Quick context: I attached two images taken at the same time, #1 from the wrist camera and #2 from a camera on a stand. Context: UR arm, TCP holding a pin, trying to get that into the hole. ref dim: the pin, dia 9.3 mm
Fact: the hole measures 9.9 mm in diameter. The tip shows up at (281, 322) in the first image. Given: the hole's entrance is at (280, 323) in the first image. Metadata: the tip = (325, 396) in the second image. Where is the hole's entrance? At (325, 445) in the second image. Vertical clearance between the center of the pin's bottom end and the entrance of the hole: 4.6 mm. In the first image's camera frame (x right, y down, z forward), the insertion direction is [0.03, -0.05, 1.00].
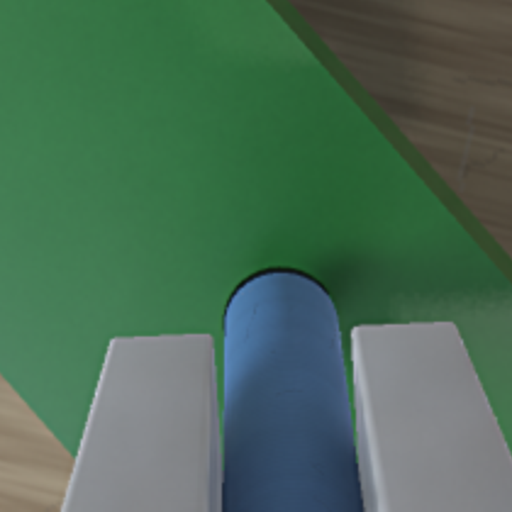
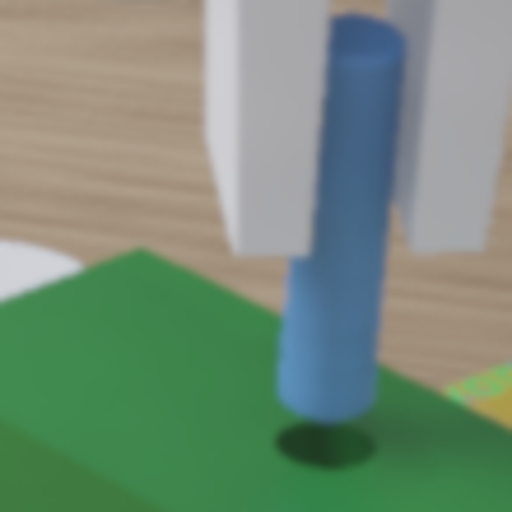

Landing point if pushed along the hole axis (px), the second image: (322, 437)
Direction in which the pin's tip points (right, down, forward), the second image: [0.02, 0.85, 0.53]
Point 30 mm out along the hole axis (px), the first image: (294, 453)
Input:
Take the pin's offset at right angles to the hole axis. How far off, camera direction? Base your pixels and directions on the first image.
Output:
1.5 mm too close to the camera.
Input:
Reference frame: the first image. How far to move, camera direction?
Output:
1.5 mm away from the camera.
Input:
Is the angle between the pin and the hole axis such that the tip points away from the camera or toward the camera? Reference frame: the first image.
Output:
Toward
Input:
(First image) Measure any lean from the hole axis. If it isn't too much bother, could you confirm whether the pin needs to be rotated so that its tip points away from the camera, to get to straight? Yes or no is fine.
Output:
Yes
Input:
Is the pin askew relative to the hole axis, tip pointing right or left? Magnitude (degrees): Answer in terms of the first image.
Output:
Right, 1°
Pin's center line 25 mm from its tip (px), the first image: (291, 483)
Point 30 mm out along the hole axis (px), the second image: (344, 168)
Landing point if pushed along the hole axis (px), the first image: (279, 306)
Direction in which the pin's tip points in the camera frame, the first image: [0.03, -0.20, 0.98]
